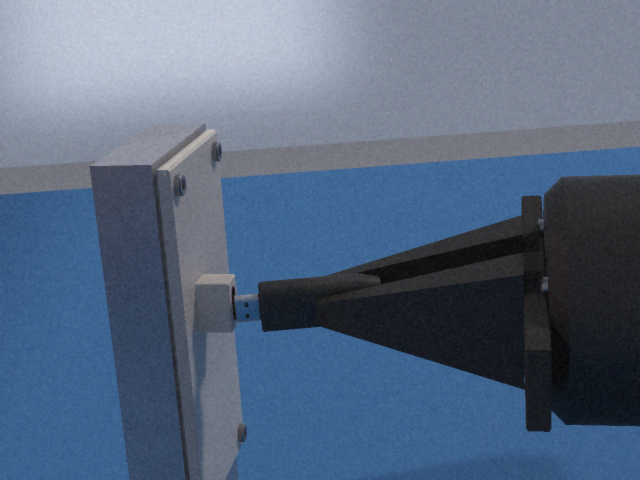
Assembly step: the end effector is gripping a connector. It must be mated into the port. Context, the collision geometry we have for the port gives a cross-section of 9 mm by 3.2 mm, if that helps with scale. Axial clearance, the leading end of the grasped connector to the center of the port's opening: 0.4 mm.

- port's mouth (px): [234, 303]
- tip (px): [235, 309]
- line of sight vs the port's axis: 76°
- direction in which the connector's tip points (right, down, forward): [-1.00, 0.09, -0.04]
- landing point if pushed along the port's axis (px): [233, 309]
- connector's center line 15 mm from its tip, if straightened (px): [287, 309]
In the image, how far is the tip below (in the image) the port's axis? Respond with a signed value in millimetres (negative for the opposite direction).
1.8
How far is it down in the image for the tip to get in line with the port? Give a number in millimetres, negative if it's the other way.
-1.8
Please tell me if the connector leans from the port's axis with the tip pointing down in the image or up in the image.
down
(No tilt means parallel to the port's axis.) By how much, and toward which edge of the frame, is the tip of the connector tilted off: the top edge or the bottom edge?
5° toward the bottom edge
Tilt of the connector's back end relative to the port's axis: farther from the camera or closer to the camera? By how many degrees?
12° farther
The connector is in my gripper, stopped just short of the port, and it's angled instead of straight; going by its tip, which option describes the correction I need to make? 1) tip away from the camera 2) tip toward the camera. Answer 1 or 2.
1
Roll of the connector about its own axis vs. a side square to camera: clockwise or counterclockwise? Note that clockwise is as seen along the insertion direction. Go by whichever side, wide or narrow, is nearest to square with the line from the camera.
counterclockwise
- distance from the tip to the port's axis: 1.8 mm
